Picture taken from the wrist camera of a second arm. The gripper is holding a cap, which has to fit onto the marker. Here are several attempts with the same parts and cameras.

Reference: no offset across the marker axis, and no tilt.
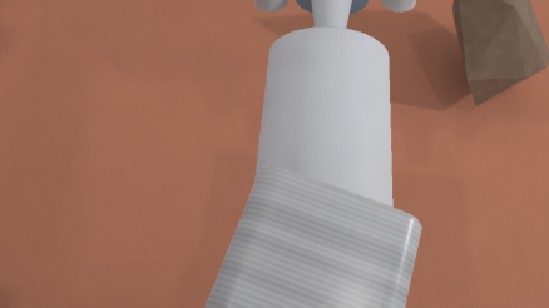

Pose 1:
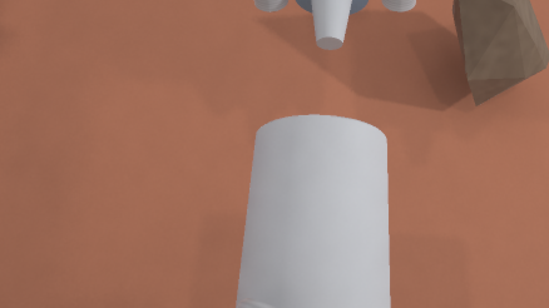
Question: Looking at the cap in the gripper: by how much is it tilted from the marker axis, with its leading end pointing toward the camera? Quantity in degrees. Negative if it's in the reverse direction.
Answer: 0
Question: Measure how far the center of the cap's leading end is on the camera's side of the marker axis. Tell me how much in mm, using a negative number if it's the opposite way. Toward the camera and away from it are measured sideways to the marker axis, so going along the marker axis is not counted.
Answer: -0.1
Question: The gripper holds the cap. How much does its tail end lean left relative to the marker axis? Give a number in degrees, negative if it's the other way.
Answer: 0
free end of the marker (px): [329, 43]
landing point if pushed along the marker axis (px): [325, 43]

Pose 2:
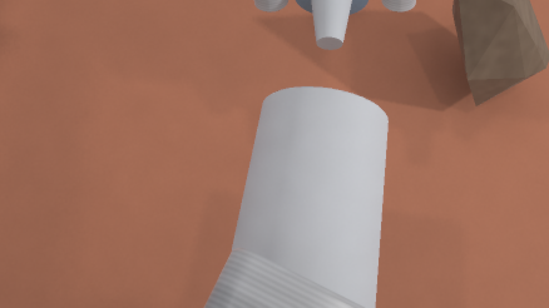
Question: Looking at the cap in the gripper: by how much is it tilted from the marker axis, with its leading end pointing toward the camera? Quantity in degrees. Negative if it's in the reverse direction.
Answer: 0
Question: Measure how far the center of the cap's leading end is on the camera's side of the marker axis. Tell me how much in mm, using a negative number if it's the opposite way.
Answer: -0.5
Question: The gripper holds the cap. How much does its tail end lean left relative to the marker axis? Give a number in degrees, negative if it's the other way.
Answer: 5
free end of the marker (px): [329, 43]
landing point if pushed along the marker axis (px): [328, 44]

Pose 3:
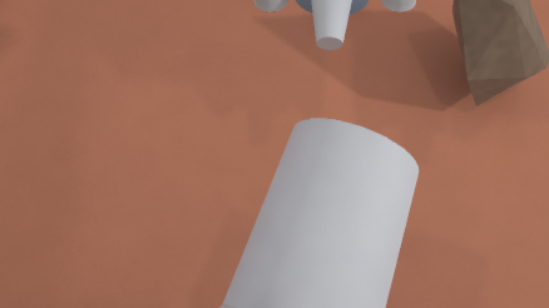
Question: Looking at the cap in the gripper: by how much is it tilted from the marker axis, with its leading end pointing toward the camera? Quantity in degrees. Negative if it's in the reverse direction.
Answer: -2
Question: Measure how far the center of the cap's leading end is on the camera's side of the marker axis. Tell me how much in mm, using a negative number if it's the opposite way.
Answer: -0.6
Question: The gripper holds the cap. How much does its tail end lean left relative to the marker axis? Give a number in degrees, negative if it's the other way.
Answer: 17
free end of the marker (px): [329, 43]
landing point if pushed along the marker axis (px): [356, 46]

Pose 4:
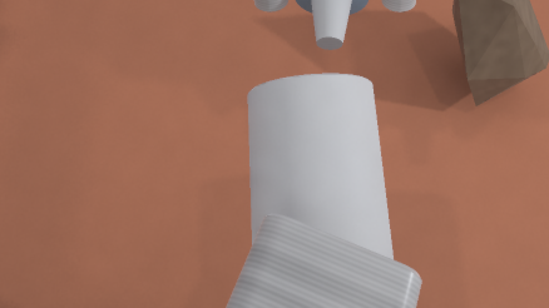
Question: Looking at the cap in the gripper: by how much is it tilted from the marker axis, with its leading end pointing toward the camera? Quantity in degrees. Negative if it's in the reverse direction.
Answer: 11
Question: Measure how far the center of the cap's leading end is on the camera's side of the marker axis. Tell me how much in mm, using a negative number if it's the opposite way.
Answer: 0.4
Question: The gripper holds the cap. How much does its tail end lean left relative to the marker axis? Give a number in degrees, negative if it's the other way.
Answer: -8
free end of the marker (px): [329, 43]
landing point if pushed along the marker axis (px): [313, 41]

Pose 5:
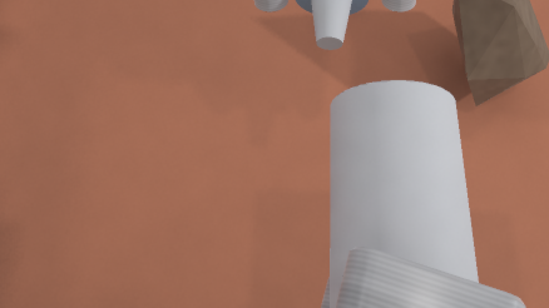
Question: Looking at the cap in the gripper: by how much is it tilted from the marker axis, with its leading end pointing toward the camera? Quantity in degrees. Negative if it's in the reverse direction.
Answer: 1
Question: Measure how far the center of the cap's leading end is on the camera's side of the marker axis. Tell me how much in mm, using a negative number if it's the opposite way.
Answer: -1.6
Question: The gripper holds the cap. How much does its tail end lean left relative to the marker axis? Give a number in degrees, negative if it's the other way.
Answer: -2
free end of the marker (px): [329, 43]
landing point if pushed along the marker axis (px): [390, 48]

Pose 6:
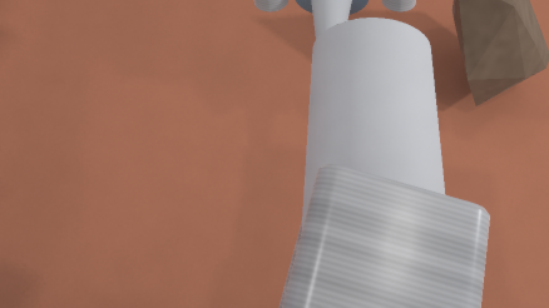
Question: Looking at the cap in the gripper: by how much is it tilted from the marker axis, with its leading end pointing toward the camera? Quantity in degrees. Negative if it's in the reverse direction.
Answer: -4
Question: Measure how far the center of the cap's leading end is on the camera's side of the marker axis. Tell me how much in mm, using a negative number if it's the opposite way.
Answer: -0.7
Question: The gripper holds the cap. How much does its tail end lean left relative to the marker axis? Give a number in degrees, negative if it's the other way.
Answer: 0
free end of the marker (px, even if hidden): [329, 43]
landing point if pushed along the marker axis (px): [371, 46]

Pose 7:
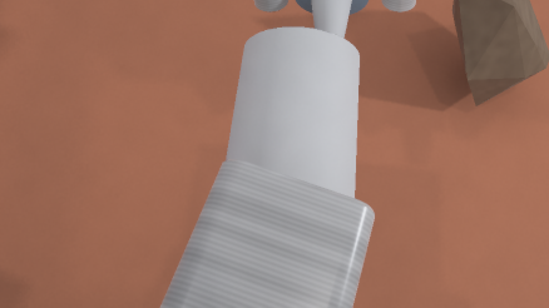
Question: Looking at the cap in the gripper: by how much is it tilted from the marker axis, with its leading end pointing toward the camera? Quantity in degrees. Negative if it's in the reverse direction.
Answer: 2
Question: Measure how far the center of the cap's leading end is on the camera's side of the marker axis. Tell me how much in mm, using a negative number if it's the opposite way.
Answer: -2.7
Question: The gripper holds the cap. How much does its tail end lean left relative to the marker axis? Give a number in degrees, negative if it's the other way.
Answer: 1
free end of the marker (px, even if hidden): [329, 43]
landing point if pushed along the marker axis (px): [302, 49]
